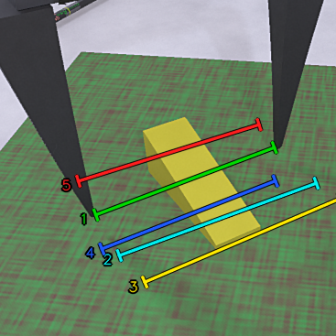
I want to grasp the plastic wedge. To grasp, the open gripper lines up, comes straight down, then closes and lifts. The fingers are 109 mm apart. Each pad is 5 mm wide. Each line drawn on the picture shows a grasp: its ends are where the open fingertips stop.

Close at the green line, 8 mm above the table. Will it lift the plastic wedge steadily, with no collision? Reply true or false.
true
